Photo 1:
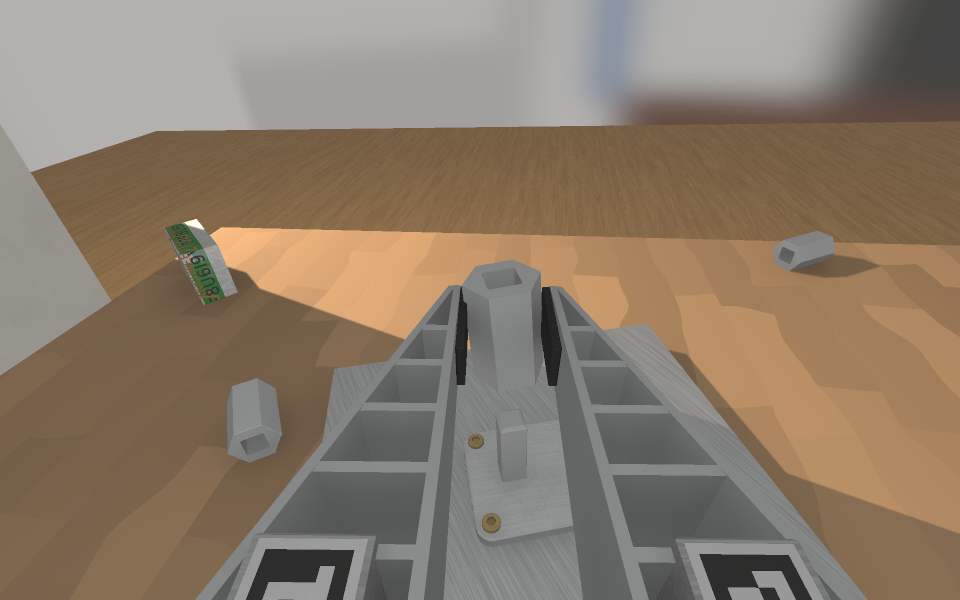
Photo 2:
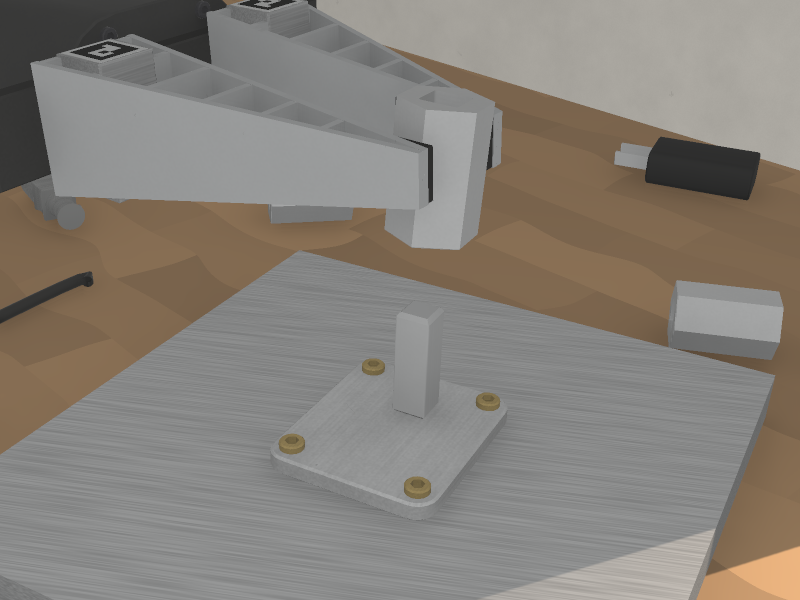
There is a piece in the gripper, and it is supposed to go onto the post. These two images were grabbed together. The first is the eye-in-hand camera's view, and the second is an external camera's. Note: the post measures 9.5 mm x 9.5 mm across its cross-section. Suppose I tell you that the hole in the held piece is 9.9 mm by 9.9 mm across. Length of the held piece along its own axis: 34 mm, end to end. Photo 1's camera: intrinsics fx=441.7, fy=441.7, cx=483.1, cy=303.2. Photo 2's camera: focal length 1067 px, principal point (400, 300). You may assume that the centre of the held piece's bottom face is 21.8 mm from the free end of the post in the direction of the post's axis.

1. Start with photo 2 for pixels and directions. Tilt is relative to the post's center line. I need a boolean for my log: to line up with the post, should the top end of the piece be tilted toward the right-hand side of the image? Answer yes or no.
no

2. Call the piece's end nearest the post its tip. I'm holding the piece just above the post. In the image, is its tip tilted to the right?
No

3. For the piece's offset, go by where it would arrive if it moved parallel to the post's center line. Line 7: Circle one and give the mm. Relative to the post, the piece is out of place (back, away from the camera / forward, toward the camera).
Forward, toward the camera, 0.8 mm

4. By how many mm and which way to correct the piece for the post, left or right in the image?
1.6 mm left

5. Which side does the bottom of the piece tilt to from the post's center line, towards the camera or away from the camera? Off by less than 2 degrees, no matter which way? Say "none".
none

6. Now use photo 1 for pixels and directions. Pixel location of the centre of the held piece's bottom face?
(509, 368)

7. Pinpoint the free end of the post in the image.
(511, 418)

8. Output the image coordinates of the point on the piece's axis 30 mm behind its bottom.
(502, 289)

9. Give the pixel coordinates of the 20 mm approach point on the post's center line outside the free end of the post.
(510, 376)

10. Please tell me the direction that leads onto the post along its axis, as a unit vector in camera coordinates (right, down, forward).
[0.05, 0.82, 0.56]

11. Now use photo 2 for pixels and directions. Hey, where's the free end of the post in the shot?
(420, 309)

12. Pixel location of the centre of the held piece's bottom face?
(431, 232)

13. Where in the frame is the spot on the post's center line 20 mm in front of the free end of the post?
(424, 237)

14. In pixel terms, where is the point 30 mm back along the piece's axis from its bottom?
(444, 113)

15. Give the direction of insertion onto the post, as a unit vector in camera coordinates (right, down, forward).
[-0.04, 0.88, 0.47]

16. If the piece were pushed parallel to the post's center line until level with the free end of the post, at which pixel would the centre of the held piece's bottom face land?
(426, 311)

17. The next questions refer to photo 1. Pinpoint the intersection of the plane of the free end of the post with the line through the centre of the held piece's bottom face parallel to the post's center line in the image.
(510, 414)
